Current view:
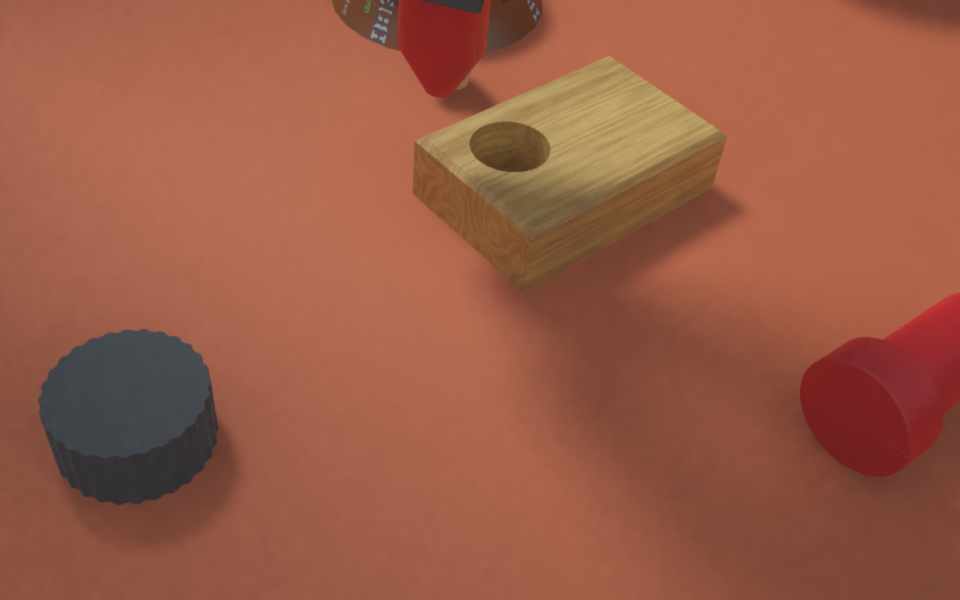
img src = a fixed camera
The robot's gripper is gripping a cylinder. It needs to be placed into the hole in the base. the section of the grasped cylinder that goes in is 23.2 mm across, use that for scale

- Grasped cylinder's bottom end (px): (439, 88)
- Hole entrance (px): (510, 146)
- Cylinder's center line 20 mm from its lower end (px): (443, 23)
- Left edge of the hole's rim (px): (469, 142)
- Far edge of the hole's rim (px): (511, 121)
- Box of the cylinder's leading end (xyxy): [424, 80, 454, 97]
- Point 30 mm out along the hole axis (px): (520, 58)
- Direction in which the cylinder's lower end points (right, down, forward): [-0.08, 0.70, 0.71]
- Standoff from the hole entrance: 23.0 mm
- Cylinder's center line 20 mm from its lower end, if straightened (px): (443, 24)
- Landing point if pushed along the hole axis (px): (435, 155)

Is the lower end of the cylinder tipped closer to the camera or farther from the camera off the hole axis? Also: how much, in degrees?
0°

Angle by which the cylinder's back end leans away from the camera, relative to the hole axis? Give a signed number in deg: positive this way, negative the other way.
0

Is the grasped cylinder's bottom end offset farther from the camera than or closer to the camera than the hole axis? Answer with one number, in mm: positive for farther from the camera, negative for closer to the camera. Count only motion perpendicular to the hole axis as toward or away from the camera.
-7.6

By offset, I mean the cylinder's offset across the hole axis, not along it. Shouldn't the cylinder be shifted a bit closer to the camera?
No
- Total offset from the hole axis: 22.6 mm
